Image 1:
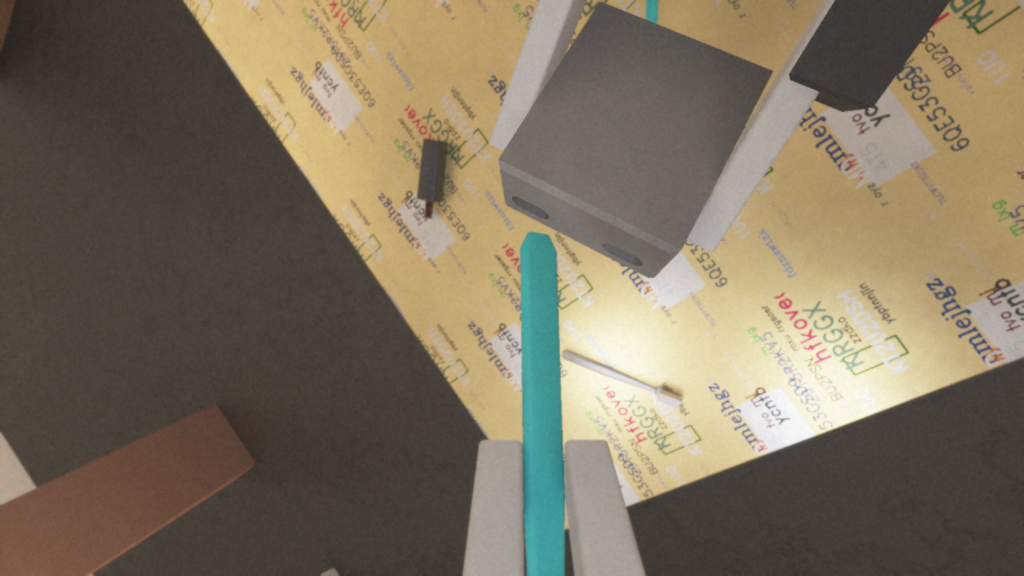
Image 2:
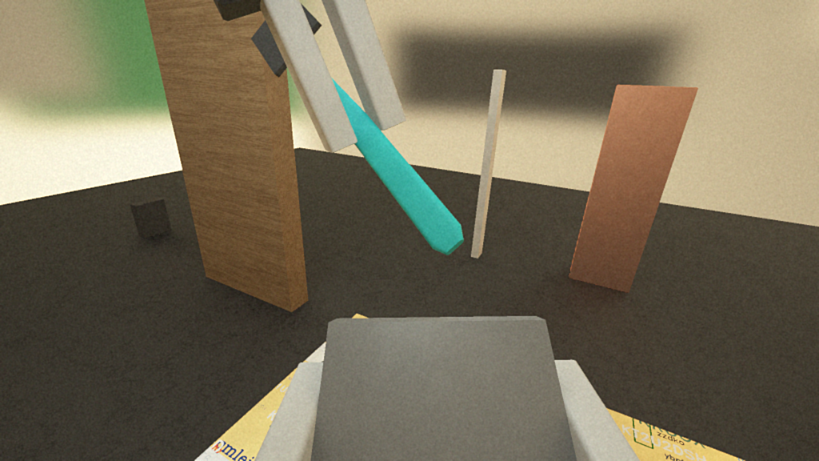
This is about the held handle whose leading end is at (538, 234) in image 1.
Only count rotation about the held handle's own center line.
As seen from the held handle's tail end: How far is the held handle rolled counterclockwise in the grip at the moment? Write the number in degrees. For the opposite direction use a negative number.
-30
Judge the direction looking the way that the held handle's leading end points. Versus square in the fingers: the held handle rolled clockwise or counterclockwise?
Clockwise
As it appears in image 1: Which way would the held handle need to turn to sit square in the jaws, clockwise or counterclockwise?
Counterclockwise
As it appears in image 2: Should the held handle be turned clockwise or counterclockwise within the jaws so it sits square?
Clockwise
